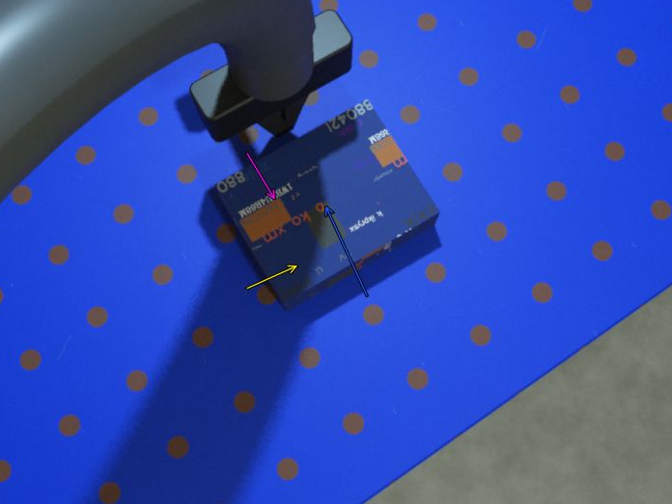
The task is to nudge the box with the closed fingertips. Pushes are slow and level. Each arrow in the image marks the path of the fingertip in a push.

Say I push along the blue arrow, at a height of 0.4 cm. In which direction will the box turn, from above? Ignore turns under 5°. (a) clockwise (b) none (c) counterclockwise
b
